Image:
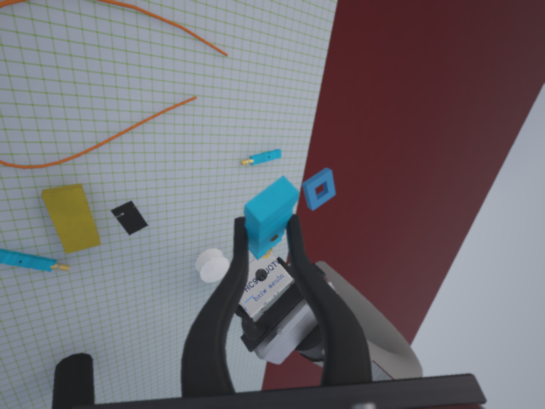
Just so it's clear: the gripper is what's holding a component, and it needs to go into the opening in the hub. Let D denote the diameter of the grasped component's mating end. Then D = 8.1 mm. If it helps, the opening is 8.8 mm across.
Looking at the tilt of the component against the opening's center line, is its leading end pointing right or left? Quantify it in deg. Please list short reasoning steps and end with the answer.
Leading end at [264, 251]
50 mm back along its center line: [268, 224]
If it were straight, that would be at [262, 224]
The difference has a component of 5.9 px right
At about 2.81 px/mm, that's 5.9 / 2.81 = 2.1 mm
Its back end leans asin(2.1 / 50) = 2° that way, so its leading end points left
Final answer: 2° left
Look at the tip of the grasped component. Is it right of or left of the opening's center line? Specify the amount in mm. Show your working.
Leading end at [264, 251], opening at [261, 274]
Gap along the axis ≈ 52.7 mm
Pushed straight in, it lands at [264, 265]
Its miss has a component of 3.5 px right
Scale that way ≈ 1.41 px/mm
Offset = 3.5 / 1.41 = 2.5 mm
Final answer: 2.5 mm right
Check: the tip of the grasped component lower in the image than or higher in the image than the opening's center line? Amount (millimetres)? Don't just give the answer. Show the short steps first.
Leading end at [264, 251], opening at [261, 274]
Gap along the axis ≈ 52.7 mm
Pushed straight in, it lands at [264, 265]
Its miss has a component of 10.0 px up in the image
Scale that way ≈ 1.44 px/mm
Offset = 10.0 / 1.44 = 6.9 mm
Final answer: 6.9 mm higher
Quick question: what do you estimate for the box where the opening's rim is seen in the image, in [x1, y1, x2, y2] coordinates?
[254, 268, 267, 281]
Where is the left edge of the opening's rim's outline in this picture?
[254, 274]
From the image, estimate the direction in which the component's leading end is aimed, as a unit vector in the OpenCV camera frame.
[-0.06, 0.35, 0.93]
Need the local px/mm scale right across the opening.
1.4
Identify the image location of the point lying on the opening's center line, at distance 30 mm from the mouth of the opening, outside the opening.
[260, 269]
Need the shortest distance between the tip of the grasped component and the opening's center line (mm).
7.4
